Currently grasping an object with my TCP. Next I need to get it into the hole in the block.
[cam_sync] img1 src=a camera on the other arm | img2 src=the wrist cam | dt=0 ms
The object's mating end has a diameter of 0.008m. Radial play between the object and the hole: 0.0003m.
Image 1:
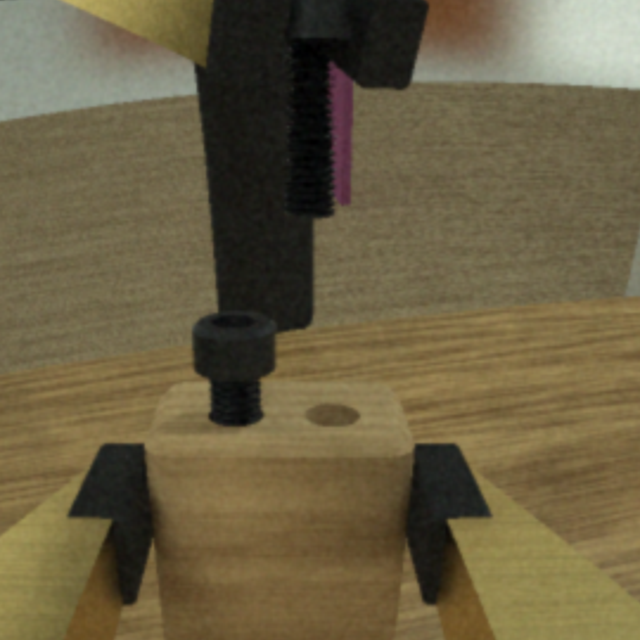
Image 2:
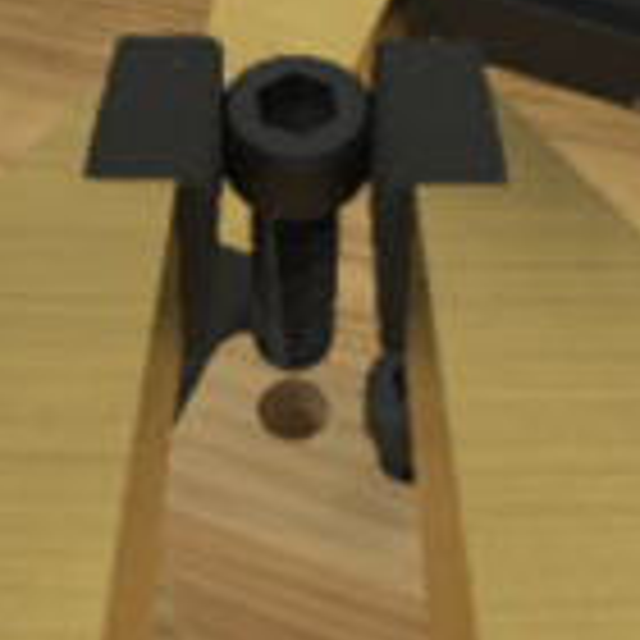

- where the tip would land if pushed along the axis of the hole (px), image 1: [307, 392]
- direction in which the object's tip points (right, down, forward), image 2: [-0.02, 0.66, 0.75]
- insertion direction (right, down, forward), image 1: [0.00, 0.87, 0.49]
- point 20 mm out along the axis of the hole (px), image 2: [295, 311]
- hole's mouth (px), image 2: [293, 409]
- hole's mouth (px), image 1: [332, 415]
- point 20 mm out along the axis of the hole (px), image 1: [335, 289]
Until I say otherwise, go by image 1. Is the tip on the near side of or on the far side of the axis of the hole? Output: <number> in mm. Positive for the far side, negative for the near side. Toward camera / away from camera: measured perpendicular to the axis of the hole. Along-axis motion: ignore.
9
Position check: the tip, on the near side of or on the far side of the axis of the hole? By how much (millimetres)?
9 mm to the far side
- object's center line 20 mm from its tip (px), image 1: [310, 83]
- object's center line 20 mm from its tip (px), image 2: [295, 210]
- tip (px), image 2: [293, 339]
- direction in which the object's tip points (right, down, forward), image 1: [0.00, 0.87, 0.49]
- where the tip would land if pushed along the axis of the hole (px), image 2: [291, 483]
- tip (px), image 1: [309, 214]
